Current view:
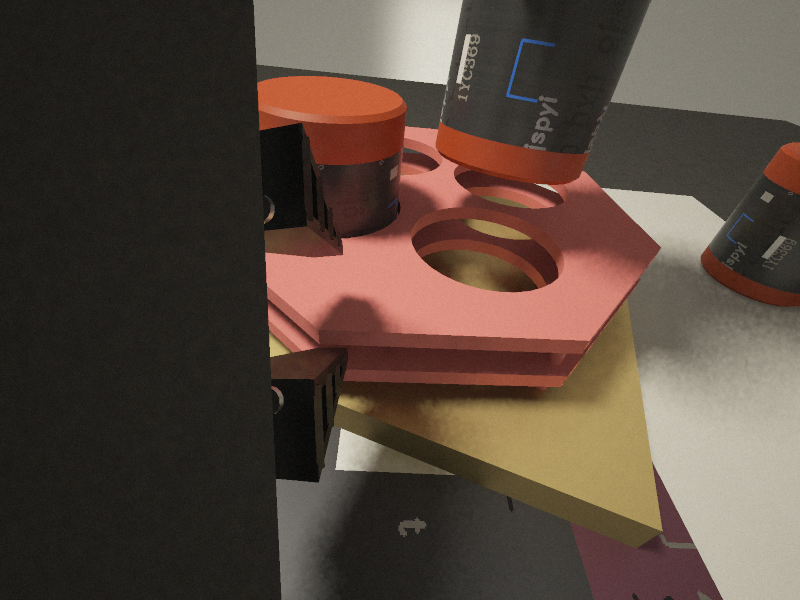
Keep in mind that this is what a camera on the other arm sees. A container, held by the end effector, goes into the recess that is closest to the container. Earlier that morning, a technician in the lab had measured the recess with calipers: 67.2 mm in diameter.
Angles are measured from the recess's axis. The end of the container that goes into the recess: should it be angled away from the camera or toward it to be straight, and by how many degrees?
Away from the camera, 8°
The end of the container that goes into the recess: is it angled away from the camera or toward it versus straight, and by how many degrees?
Toward the camera, 8°
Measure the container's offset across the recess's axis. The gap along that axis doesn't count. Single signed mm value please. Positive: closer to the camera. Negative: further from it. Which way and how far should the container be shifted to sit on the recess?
26.3
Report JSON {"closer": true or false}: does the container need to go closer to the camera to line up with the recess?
{"closer": true}
